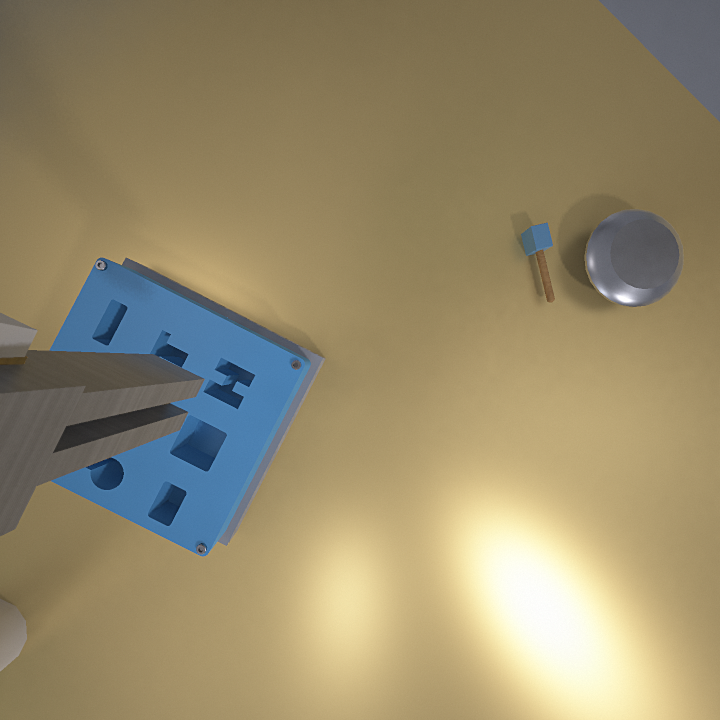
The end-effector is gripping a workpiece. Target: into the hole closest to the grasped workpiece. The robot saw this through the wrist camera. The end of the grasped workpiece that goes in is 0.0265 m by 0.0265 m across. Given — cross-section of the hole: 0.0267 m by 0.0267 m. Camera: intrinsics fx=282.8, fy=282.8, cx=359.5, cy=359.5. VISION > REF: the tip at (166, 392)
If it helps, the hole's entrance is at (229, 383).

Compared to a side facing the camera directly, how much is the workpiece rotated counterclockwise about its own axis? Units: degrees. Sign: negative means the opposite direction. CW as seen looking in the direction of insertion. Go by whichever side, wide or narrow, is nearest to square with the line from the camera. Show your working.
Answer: Across its tip, its midline runs from (154, 417) to (179, 366)
Square to the camera, that would run from (171, 420) to (162, 364)
So it's rolled about 35° clockwise
=> -35
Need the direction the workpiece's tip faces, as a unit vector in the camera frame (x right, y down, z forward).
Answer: [-0.01, 0.00, 1.00]
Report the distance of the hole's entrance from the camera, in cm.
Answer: 21.7 cm
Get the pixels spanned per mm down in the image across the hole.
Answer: 1.4
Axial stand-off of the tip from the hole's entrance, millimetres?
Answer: 64.9 mm
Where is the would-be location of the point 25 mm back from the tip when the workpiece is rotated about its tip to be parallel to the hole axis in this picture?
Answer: (122, 399)
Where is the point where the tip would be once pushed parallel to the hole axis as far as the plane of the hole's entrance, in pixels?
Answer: (229, 381)
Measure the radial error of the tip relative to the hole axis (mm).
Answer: 1.0
